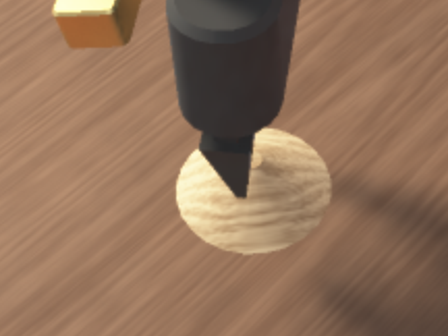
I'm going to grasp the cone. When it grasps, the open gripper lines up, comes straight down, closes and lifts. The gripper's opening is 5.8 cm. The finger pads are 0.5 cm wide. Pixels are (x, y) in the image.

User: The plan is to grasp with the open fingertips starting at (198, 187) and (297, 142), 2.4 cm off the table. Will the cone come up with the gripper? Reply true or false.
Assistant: false
